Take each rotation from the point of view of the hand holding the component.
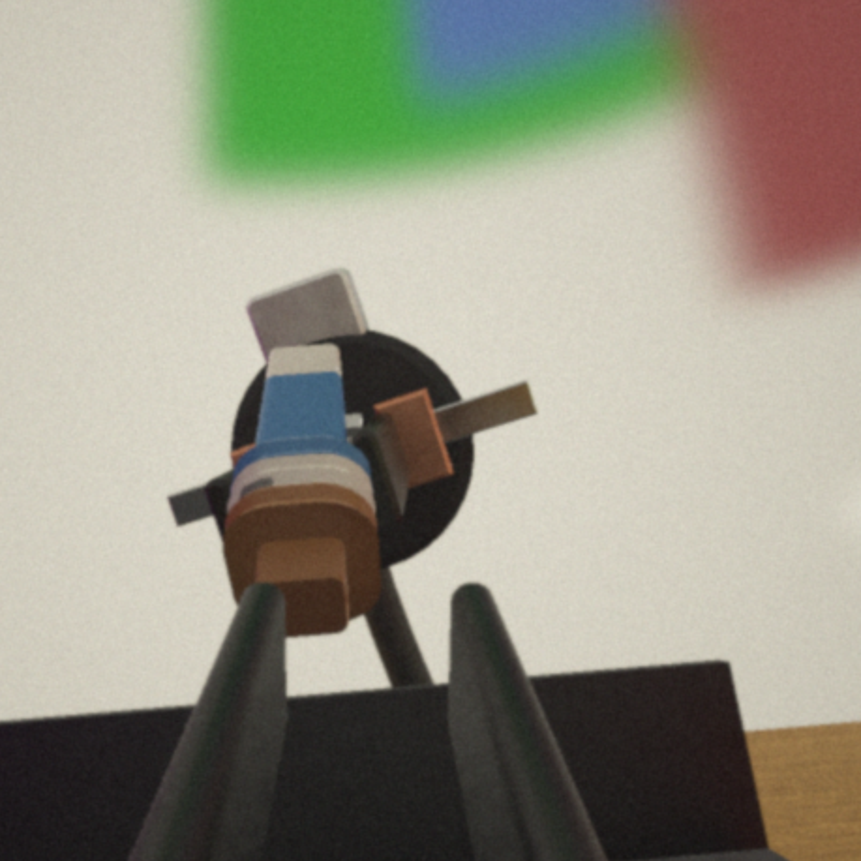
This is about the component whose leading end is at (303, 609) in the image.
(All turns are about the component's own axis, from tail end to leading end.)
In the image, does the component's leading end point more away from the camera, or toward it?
toward
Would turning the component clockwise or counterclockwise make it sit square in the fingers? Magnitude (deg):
clockwise, 16°
